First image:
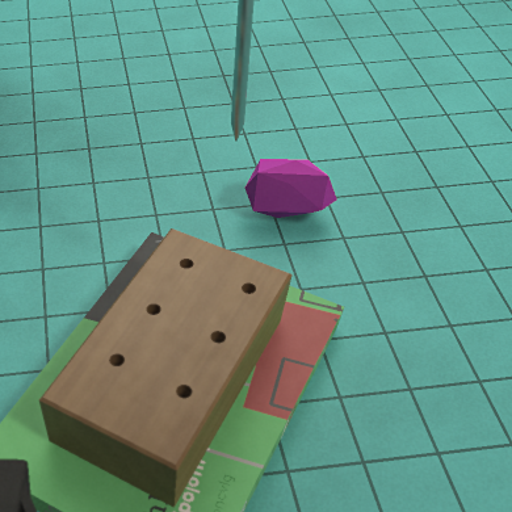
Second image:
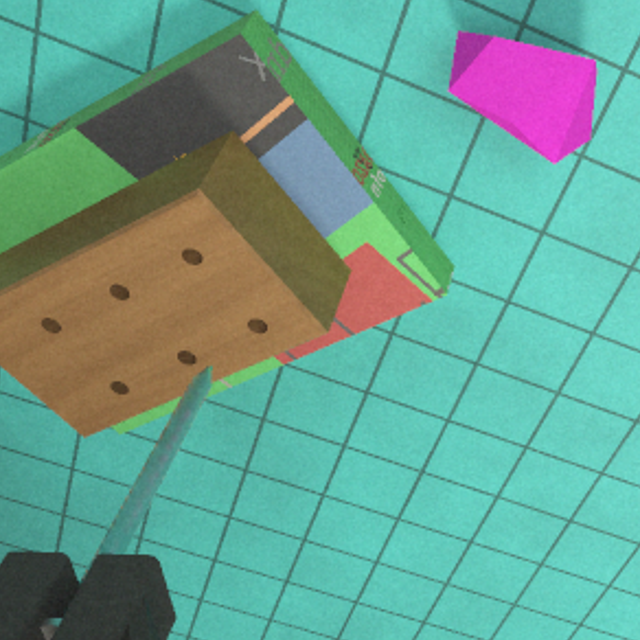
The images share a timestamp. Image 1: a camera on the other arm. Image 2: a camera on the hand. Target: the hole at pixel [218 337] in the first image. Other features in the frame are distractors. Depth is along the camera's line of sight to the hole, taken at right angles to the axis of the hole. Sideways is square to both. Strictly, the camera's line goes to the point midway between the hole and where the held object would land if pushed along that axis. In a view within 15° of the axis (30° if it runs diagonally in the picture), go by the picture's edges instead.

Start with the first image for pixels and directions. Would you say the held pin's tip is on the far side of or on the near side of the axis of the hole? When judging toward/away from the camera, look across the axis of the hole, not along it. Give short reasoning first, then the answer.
The first image: leading end at x=236, y=140, hole at x=218, y=337
The second image: leading end at x=210, y=365, hole at x=186, y=357
Let g be the gap along the axis, d the offset away from the first image's camera, and s the offset to the right in the first image
s ≈ -1.7 mm
In the first image it looks 42.2 mm out along the axis: 0.61 g + 0.79 d + 0.01 s = 42.2
In the second image it looks -0.3 mm out along the axis: 0.73 g - 0.68 d + 0.11 s = -0.3
Solving: g = 28.9 mm, d = 31.2 mm
Answer: Far side
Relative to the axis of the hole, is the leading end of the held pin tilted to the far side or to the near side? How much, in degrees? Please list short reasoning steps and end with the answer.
Leading end at x=236, y=140
20 mm back along its center line: x=242, y=47
If it were straight, that would be at x=247, y=52
The difference has a component of 5.1 px to the far side
At about 2.83 px/mm, that's 5.1 / 2.83 = 1.8 mm
Its rear end leans asin(1.8 / 20) = 5° that way, so its leading end points to the near side
Answer: Near side, 5°
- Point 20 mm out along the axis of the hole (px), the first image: x=226, y=275
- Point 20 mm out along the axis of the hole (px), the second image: x=146, y=438
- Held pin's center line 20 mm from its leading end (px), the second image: x=162, y=456
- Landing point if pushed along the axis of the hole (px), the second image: x=266, y=248
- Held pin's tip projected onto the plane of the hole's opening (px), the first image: x=224, y=238
